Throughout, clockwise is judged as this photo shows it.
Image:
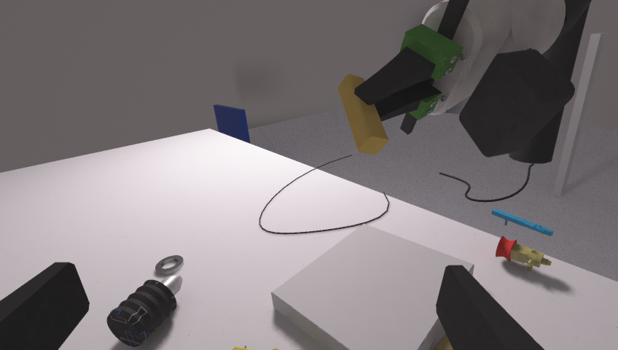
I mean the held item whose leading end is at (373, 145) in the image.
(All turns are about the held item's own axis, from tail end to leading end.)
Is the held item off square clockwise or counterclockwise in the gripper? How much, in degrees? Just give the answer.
clockwise, 25°
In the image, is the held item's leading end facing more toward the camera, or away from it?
toward
